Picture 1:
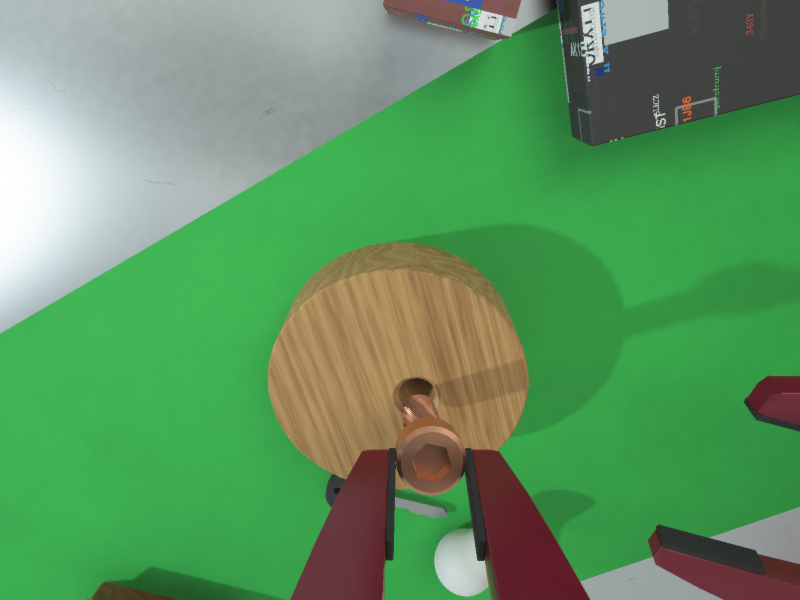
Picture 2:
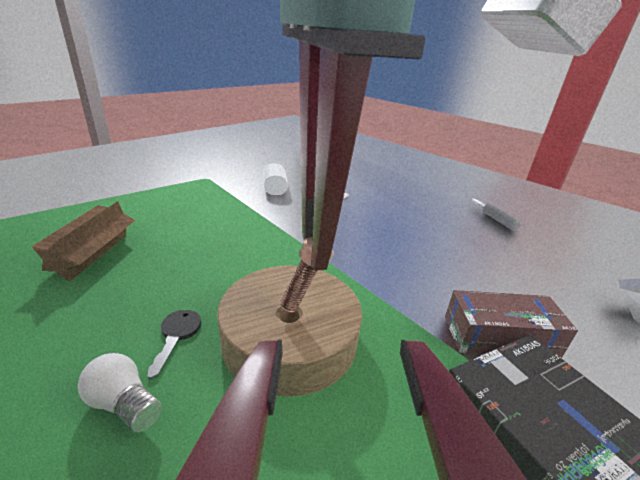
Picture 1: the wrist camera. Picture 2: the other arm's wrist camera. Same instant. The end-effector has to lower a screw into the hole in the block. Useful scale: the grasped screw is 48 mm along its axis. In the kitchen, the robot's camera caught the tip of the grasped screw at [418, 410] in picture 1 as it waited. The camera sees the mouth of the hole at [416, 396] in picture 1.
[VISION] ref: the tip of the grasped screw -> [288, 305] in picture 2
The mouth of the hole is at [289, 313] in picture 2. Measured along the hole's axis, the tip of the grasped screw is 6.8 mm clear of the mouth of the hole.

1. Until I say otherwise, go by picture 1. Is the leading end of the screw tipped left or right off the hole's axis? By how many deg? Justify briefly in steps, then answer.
Leading end at [418, 410]
30 mm back along its center line: [425, 439]
If it were straight, that would be at [420, 471]
The difference has a component of 6.3 px right
At about 3.39 px/mm, that's 6.3 / 3.39 = 1.9 mm
Its rear end leans asin(1.9 / 30) = 4° that way, so its leading end points left
=> left, 4°

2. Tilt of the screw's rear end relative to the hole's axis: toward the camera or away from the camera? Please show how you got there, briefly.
Leading end at [418, 410]
30 mm back along its center line: [425, 439]
If it were straight, that would be at [420, 471]
The difference has a component of 27.6 px toward the camera
At about 2.67 px/mm, that's 27.6 / 2.67 = 10.3 mm
Its rear end leans asin(10.3 / 30) = 20° that way, so its leading end points away from the camera
=> toward

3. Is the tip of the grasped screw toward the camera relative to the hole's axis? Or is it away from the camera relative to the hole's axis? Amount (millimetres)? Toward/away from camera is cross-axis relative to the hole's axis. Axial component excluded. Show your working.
Picture 1: leading end at [418, 410], hole at [416, 396]
Picture 2: leading end at [288, 305], hole at [289, 313]
Let g be the gap along the axis, d the offset away from picture 1's camera, and s the offset to the right in picture 1
s ≈ 0.4 mm
In picture 1 it looks 4.6 mm out along the axis: 0.57 g + 0.82 d = 4.6
In picture 2 it looks 4.6 mm out along the axis: 0.74 g - 0.13 d - 0.66 s = 4.6
Solving: g = 6.7 mm, d = 0.9 mm
=> away, 0.9 mm
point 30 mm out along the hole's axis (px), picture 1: [418, 453]
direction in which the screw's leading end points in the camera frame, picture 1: [-0.04, -0.08, 1.00]
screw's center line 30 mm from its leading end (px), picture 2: [307, 269]
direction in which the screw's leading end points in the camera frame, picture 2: [-0.41, 0.79, 0.45]
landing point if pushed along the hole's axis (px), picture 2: [288, 314]
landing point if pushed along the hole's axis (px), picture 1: [418, 398]
